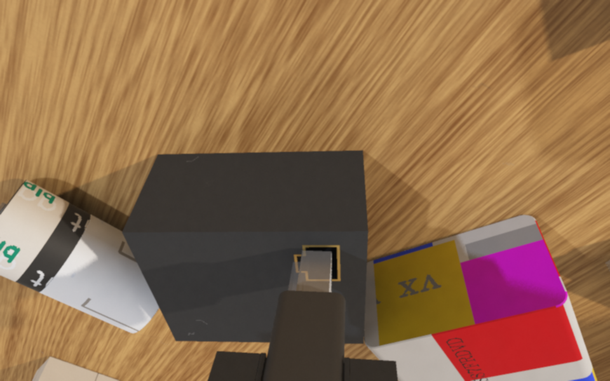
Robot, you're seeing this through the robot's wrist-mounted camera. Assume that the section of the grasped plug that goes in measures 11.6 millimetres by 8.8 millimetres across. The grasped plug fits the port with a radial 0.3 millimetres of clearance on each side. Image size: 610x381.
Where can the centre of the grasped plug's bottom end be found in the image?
(317, 270)

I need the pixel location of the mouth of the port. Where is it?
(322, 263)

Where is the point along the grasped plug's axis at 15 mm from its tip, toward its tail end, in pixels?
(312, 318)

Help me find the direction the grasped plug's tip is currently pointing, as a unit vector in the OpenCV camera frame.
[0.09, -0.50, 0.86]

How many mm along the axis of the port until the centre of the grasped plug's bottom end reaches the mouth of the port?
3.0 mm

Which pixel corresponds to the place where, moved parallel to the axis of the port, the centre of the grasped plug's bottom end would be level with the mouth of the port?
(317, 260)

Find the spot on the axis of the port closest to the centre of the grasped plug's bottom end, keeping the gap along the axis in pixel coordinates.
(321, 273)

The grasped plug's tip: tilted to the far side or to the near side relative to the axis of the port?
far side

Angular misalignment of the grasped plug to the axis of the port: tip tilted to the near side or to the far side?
far side

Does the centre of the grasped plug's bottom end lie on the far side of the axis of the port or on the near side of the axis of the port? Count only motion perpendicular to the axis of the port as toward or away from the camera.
near side

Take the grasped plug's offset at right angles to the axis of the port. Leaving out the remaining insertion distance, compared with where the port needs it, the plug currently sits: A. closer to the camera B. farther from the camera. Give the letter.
A

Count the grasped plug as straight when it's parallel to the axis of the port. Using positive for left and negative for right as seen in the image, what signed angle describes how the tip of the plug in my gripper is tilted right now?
-2°

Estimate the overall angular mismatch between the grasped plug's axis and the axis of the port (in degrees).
13
